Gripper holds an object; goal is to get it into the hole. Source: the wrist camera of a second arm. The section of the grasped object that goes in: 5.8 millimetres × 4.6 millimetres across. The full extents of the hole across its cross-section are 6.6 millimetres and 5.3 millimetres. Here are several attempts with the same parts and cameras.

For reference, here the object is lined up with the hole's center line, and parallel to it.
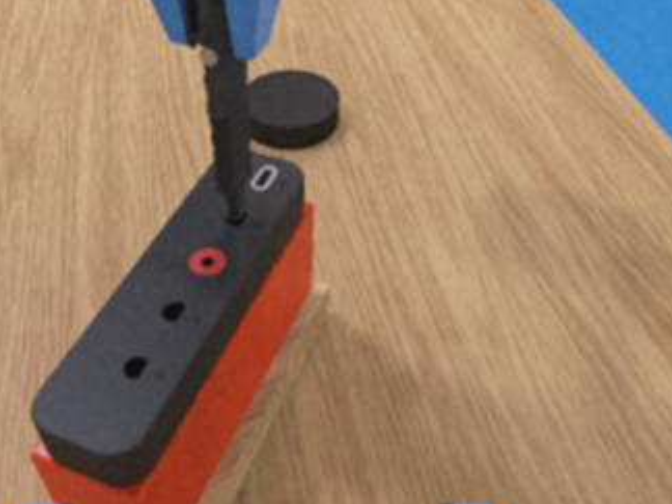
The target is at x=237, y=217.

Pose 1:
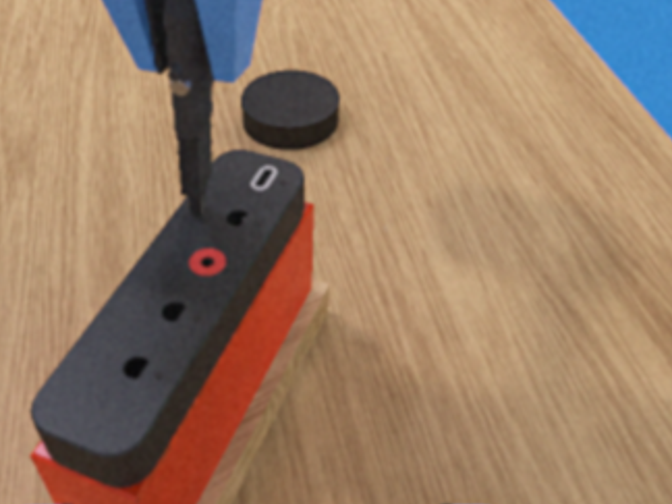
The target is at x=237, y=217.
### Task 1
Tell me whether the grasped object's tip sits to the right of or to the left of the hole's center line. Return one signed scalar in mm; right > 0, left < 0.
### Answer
-10.8

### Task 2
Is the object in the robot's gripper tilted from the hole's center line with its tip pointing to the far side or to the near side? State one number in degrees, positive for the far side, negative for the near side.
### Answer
12

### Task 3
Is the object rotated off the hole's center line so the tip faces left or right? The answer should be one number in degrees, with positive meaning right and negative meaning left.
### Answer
-3
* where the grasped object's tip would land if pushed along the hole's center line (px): x=198, y=209
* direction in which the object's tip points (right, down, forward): [-0.03, 0.53, 0.85]

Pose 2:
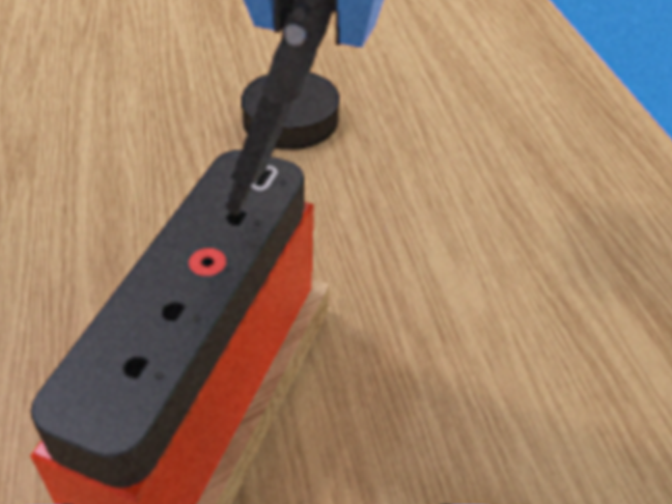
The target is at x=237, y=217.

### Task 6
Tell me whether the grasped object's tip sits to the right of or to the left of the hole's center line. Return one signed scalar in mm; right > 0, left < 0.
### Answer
-0.4

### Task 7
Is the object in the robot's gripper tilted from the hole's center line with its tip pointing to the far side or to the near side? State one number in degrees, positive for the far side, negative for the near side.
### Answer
-1

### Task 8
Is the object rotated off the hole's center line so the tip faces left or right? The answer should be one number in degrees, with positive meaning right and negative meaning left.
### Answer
-20
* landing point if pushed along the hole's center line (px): x=237, y=236
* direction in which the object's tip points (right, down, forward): [-0.30, 0.68, 0.66]

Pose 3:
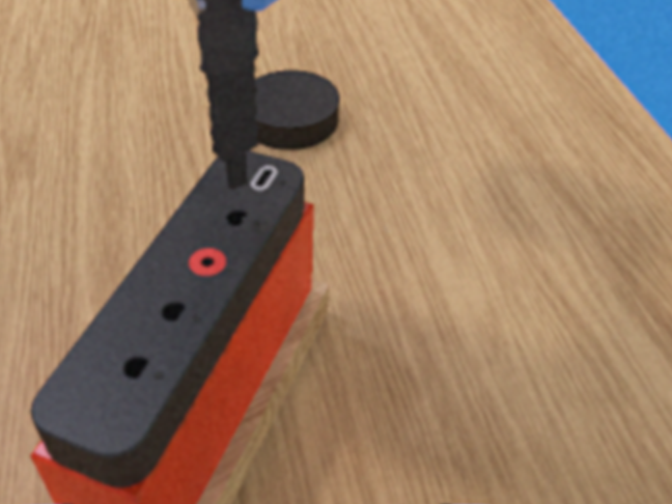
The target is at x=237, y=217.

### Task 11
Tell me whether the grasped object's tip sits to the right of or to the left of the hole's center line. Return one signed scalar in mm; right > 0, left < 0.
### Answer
0.6

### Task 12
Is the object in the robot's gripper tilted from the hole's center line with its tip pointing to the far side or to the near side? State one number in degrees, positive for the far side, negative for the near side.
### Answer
0

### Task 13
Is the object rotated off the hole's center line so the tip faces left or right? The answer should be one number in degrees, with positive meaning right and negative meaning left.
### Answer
-1
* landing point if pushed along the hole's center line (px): x=239, y=215
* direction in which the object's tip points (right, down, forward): [0.03, 0.69, 0.73]

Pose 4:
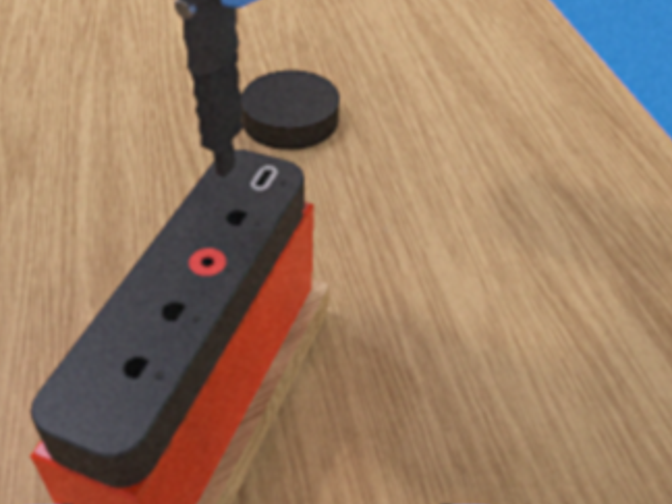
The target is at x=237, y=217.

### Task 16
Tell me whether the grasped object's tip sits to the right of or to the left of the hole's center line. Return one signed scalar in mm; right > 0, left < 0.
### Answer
-2.2

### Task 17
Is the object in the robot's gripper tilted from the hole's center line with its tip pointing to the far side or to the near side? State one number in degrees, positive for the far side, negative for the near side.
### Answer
8

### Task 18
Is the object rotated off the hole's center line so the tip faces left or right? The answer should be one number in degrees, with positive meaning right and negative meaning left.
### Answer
1
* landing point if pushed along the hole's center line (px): x=229, y=218
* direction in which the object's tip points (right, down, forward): [0.04, 0.58, 0.81]

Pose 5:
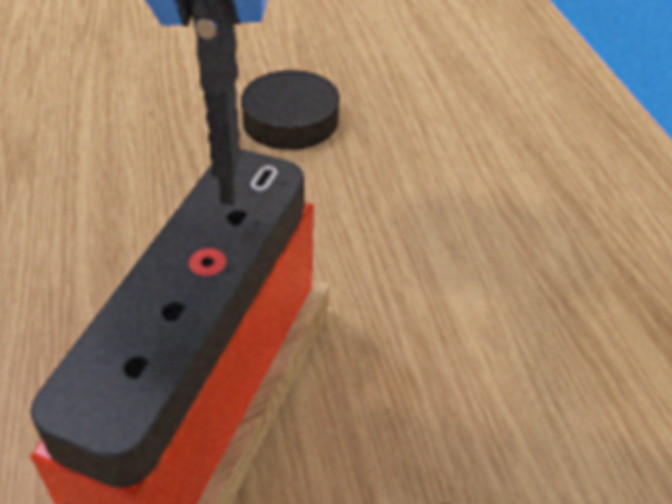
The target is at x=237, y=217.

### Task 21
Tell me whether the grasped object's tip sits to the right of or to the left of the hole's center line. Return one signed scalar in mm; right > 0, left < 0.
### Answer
-1.7

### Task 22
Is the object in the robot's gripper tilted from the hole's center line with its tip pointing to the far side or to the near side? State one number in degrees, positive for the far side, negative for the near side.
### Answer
0

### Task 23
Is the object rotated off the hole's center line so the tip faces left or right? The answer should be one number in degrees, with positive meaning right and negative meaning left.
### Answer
0
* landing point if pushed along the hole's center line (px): x=231, y=225
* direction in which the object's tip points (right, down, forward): [0.04, 0.69, 0.73]

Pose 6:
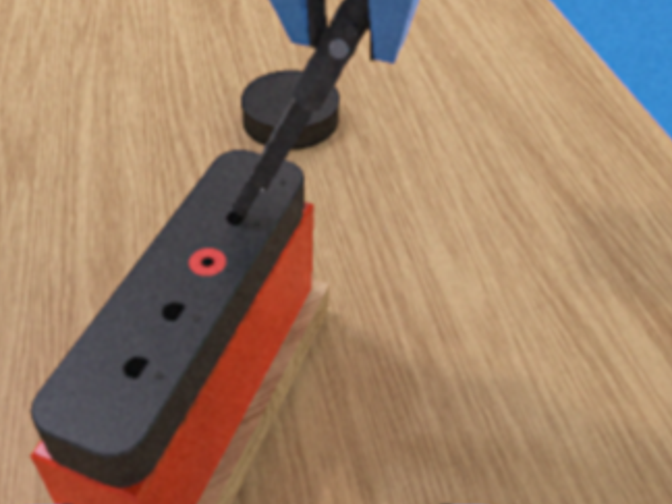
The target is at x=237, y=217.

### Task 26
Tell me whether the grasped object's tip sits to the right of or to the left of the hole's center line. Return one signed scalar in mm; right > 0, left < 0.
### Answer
1.3

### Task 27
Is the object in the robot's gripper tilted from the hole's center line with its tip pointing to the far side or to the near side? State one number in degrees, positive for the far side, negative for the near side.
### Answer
-7

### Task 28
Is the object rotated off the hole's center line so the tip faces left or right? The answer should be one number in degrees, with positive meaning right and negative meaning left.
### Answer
-29
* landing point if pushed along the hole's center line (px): x=242, y=218
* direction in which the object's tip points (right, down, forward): [-0.44, 0.71, 0.55]

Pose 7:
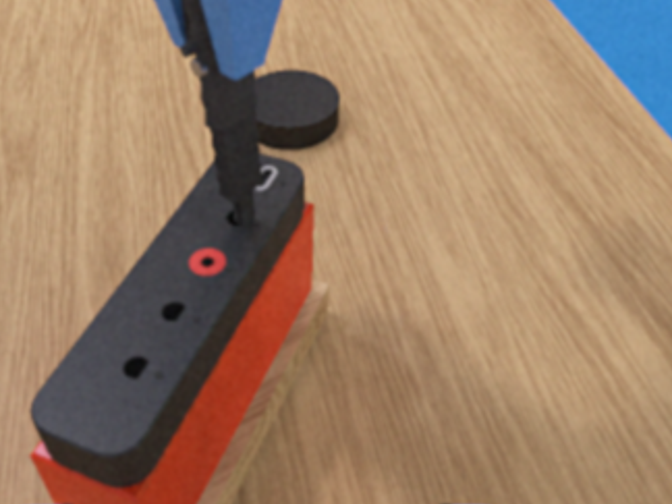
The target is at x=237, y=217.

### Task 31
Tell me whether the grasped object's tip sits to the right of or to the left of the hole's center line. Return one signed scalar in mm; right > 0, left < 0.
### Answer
2.2

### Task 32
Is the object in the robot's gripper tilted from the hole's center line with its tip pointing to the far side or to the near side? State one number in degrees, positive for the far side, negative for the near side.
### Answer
3

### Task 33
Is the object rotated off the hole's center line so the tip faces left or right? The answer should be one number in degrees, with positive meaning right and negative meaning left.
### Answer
3
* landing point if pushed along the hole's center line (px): x=245, y=220
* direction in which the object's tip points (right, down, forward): [0.08, 0.64, 0.76]
